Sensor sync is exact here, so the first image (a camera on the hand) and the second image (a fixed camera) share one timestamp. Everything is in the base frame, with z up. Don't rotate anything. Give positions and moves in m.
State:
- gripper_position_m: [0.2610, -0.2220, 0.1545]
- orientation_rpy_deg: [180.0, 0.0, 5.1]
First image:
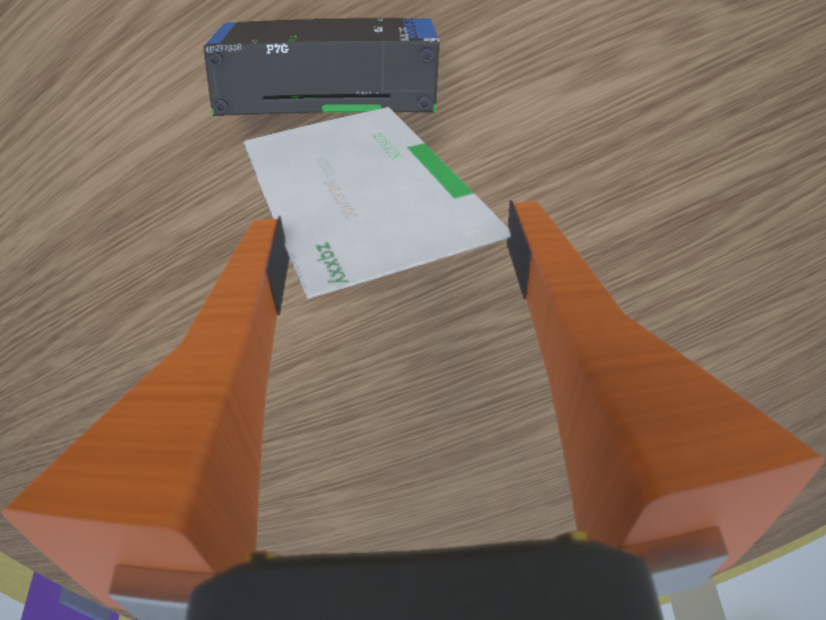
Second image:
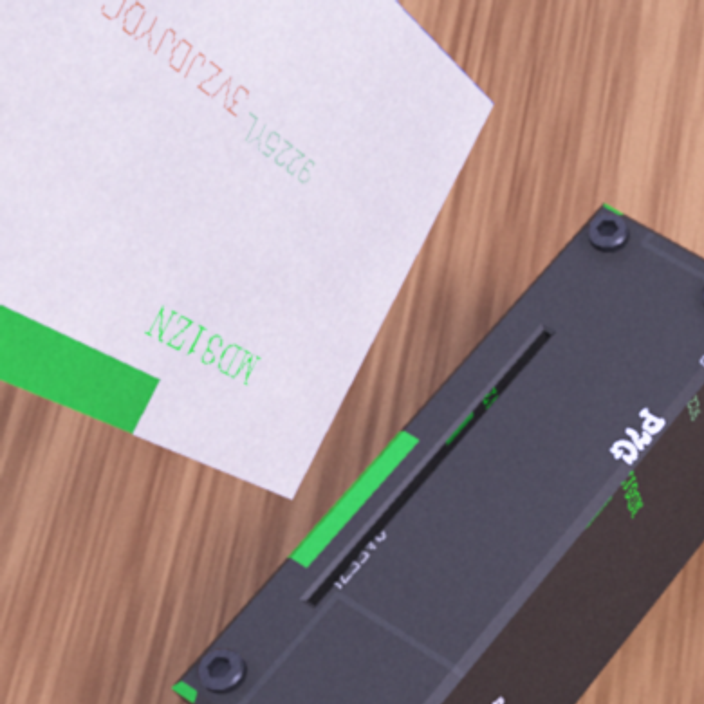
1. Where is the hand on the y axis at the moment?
-0.2220 m

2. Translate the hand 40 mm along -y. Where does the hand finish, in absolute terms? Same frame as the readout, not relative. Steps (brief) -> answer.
Now at [0.2610, -0.2220, 0.1545]
Move by [0.0000, -0.0400, 0.0000]
x: 0.2610 + 0.0000 = 0.2610
y: -0.2220 - 0.0400 = -0.2620
z: 0.1545 + 0.0000 = 0.1545
Final answer: [0.2610, -0.2620, 0.1545]

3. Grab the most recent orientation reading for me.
[180.0, 0.0, 5.1]
